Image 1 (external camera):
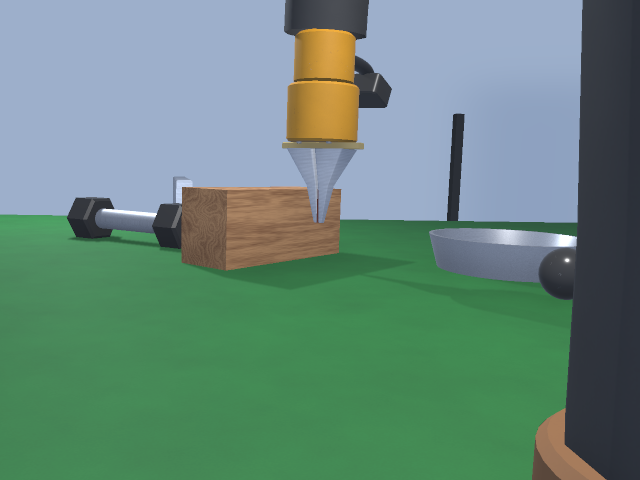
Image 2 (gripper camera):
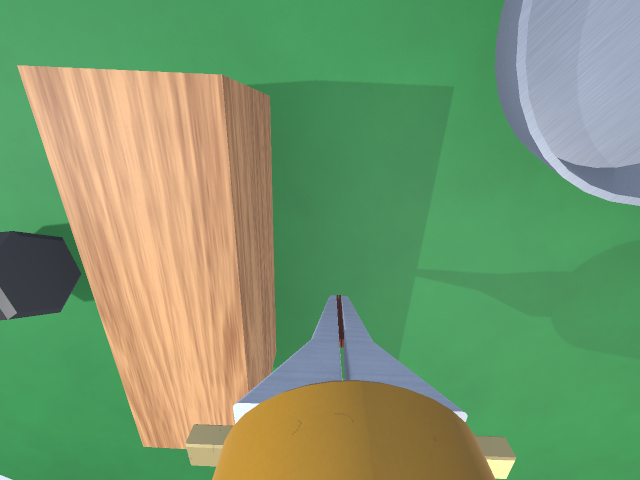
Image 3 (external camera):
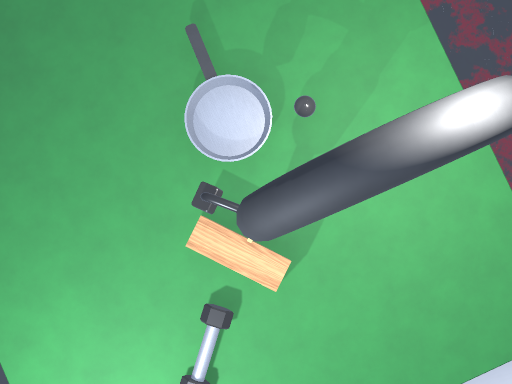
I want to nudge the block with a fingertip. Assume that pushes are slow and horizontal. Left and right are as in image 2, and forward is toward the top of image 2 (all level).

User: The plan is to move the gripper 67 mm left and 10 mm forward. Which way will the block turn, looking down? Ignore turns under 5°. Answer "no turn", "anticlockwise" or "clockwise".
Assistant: no turn
